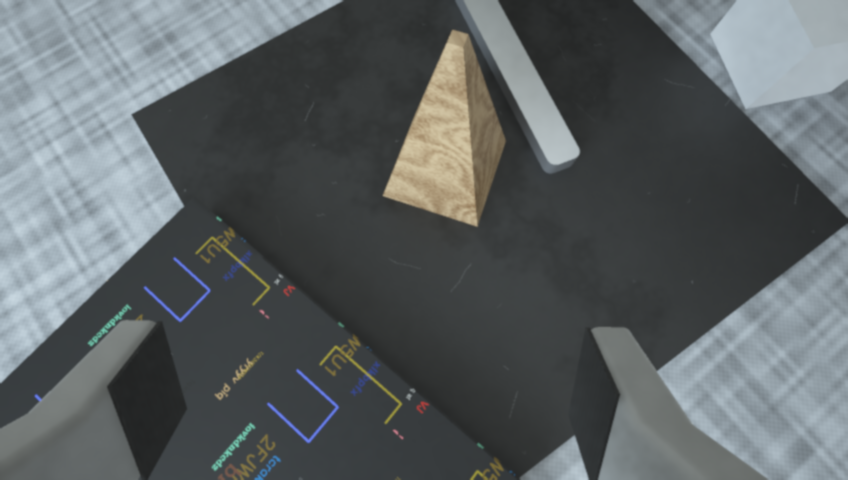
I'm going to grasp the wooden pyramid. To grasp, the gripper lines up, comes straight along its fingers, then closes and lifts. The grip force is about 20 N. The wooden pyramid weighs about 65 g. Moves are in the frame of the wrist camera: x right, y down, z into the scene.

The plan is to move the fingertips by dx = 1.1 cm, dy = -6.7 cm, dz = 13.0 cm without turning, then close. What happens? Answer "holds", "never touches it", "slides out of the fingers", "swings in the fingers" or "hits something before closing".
holds

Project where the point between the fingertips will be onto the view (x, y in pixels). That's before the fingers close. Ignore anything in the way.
(425, 154)

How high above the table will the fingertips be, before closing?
3.8 cm

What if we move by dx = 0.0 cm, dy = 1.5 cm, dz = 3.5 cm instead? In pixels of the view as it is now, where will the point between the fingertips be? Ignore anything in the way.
(387, 389)

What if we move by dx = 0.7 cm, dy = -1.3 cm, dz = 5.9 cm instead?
(413, 283)
